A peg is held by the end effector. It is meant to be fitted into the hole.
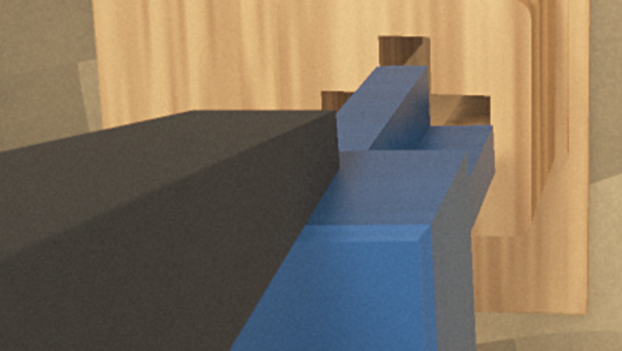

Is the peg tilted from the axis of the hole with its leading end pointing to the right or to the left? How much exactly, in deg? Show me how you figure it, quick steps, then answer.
Leading end at (406, 149)
30 mm back along its center line: (343, 251)
If it were straight, that would be at (335, 251)
The difference has a component of 7.8 px to the right
At about 9.1 px/mm, that's 7.8 / 9.1 = 0.9 mm
Its rear end leans asin(0.9 / 30) = 2° that way, so its leading end points to the left
So: 2 degrees left

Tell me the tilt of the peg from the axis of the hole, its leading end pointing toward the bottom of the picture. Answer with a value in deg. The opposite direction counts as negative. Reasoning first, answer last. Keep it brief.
Leading end at (406, 149)
30 mm back along its center line: (343, 251)
If it were straight, that would be at (335, 251)
The difference has a component of 0.0 px toward the bottom of the picture
At about 8.47 px/mm, that's 0.0 / 8.47 = 0.0 mm
Its rear end leans asin(0.0 / 30) = 0° that way
So: 0

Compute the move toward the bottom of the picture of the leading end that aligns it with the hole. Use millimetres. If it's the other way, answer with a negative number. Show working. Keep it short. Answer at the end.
Leading end at (406, 149), hole at (406, 117)
Gap along the axis ≈ 9.5 mm
Pushed straight in, it lands at (424, 124)
Its miss has a component of 7.4 px toward the bottom of the picture
Scale that way ≈ 6.67 px/mm
Offset = 7.4 / 6.67 = 1.1 mm
So: -1.1

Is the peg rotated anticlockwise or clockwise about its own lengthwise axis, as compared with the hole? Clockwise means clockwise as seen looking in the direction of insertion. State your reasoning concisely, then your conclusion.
Across its leading end, its midline runs from (319, 150) to (494, 148)
Matched to the hole, that would run from (318, 147) to (494, 151)
So it's rolled about 2° anticlockwise
So: Anticlockwise
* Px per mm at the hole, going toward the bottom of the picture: 6.7
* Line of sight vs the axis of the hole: 25 degrees
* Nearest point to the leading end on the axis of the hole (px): (387, 141)
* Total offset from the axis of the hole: 2.7 mm
